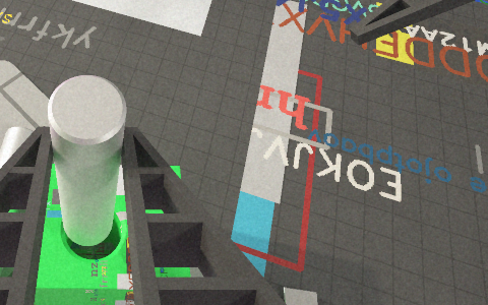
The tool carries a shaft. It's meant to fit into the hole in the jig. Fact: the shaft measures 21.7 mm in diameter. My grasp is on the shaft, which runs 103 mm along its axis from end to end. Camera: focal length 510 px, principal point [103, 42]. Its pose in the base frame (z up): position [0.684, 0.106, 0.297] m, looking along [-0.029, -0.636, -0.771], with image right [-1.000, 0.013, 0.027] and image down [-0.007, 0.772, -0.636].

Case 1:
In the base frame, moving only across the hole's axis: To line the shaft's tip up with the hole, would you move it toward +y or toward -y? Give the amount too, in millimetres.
1 mm -y
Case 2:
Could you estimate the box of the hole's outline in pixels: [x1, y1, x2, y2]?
[64, 201, 121, 258]
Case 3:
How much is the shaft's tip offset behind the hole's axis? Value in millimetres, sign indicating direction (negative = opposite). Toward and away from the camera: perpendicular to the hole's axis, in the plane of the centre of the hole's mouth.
-1
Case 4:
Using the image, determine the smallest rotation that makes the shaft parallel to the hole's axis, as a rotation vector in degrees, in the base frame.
[4, 0, 0]
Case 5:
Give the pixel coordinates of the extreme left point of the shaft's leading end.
[65, 220]
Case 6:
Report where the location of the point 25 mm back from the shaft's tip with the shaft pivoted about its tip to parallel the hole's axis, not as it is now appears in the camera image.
[88, 198]
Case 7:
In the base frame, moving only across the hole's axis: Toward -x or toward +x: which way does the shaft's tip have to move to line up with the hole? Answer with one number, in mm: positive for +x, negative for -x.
-3
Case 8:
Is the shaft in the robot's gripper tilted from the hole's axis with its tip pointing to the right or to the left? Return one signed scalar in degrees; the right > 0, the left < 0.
0
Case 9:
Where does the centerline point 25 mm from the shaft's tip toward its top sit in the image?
[87, 202]
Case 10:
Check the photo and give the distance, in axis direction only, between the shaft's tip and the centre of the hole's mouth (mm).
13
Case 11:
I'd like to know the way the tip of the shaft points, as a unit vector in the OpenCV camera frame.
[-0.02, 0.58, 0.81]
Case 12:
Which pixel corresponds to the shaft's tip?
[87, 221]
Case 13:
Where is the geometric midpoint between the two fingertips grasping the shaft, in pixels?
[87, 140]
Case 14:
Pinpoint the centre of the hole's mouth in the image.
[93, 228]
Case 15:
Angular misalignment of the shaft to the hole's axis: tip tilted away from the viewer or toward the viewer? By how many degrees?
4 deg away
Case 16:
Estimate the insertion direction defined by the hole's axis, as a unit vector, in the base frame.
[0.00, 0.00, -1.00]
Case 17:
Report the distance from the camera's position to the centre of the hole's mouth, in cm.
24.9 cm
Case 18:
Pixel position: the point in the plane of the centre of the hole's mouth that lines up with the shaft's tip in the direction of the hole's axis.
[87, 231]
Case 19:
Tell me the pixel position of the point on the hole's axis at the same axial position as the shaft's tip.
[93, 217]
